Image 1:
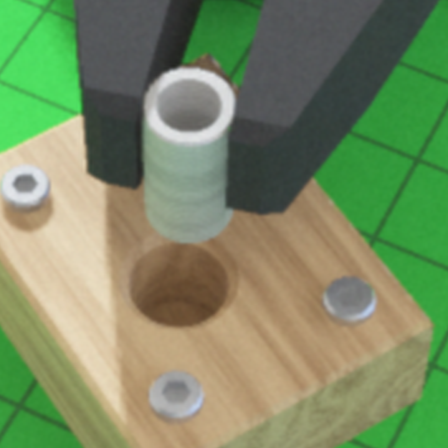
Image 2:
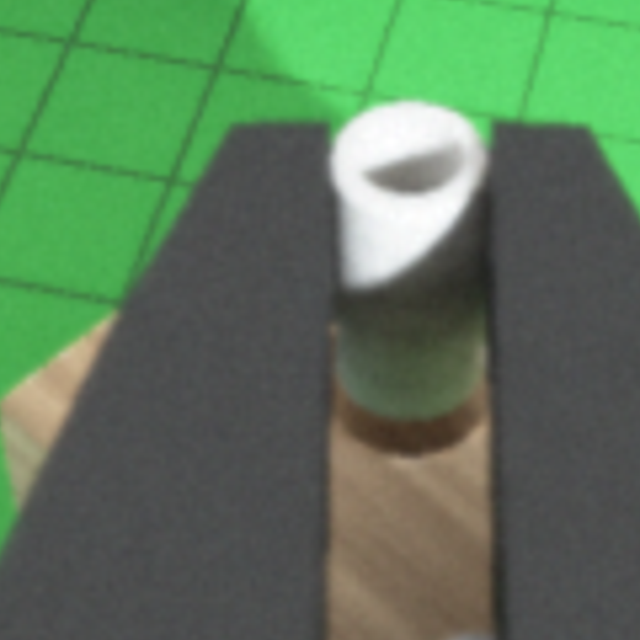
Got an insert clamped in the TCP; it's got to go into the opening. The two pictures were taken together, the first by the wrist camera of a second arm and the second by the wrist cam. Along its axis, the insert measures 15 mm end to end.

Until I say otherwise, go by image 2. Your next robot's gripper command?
Swing the insert's rear end 3° to the near side, pivoting on its tip. Move the insert 3.6 mm to the far side. Then guide it straight in.
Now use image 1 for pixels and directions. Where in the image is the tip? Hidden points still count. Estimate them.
(189, 205)
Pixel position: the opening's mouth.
(178, 279)
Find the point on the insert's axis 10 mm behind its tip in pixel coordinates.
(189, 142)
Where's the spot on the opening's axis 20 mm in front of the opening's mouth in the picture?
(181, 145)
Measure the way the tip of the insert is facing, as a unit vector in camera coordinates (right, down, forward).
[-0.02, 0.60, 0.80]
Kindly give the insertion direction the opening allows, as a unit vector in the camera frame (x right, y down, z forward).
[-0.03, 0.64, 0.76]
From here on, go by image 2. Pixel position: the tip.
(409, 361)
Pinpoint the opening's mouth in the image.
(409, 381)
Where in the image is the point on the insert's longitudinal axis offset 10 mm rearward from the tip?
(409, 232)
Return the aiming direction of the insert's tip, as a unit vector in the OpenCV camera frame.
[0.01, 0.73, 0.68]
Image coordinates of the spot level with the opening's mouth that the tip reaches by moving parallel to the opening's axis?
(409, 434)
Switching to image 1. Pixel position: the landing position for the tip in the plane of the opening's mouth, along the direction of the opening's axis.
(188, 247)
